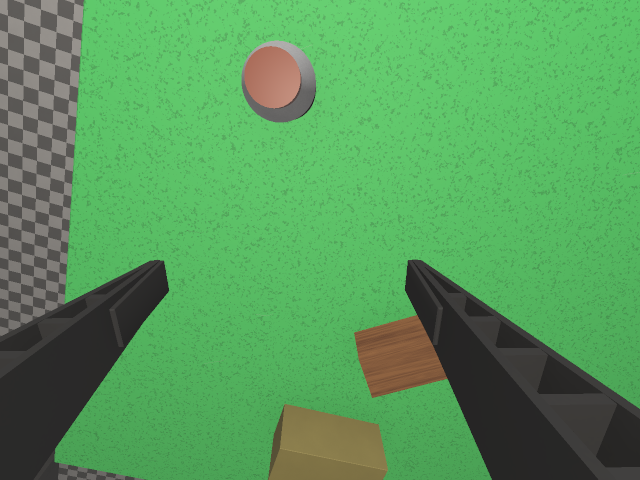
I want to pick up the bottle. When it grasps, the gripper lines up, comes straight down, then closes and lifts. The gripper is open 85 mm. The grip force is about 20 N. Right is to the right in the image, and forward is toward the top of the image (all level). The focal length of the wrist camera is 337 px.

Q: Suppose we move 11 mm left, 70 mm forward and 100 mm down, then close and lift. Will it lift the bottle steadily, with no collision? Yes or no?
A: Yes

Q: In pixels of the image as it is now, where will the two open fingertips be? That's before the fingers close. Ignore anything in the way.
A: [199, 81] and [352, 82]

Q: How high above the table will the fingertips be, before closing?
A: 81 mm
